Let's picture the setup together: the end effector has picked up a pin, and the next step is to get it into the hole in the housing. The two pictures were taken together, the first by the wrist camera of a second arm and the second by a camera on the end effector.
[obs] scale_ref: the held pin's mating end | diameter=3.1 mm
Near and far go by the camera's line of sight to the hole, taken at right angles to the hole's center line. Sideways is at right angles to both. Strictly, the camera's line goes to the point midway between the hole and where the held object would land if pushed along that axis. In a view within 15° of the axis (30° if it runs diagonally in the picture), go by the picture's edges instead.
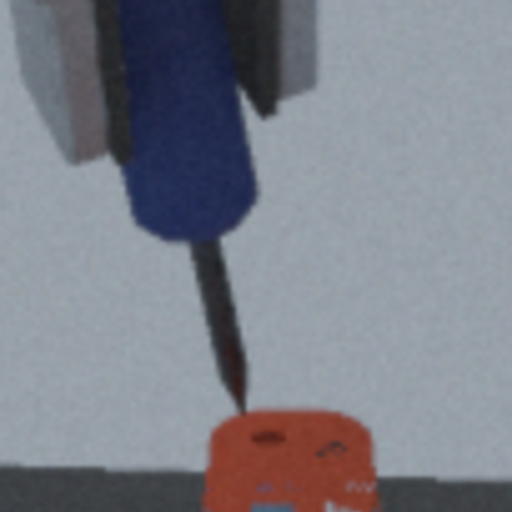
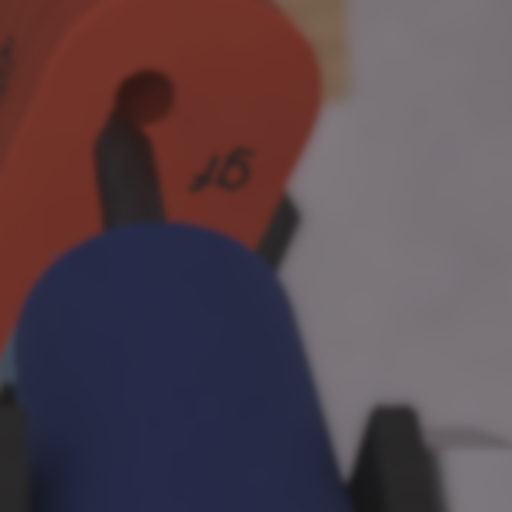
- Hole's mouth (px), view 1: (268, 436)
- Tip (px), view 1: (243, 414)
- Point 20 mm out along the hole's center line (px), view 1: (267, 246)
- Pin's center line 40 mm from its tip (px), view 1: (154, 19)
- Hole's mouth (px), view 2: (145, 100)
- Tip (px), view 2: (116, 111)
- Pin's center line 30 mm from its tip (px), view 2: (173, 451)
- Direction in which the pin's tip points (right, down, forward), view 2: [0.00, -0.46, 0.89]
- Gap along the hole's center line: 2.5 mm
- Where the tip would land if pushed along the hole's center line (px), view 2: (103, 90)
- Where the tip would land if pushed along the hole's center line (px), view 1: (243, 437)
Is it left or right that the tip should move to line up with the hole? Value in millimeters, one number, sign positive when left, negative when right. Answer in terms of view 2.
-1.6
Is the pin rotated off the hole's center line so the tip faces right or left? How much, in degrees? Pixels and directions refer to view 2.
Right, 9°
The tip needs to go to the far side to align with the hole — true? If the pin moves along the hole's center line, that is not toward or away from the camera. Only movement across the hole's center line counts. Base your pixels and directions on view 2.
Yes
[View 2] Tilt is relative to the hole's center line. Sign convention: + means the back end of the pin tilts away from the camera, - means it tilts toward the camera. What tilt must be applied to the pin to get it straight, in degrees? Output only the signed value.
+6
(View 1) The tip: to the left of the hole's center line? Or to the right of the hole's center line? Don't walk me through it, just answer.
Left
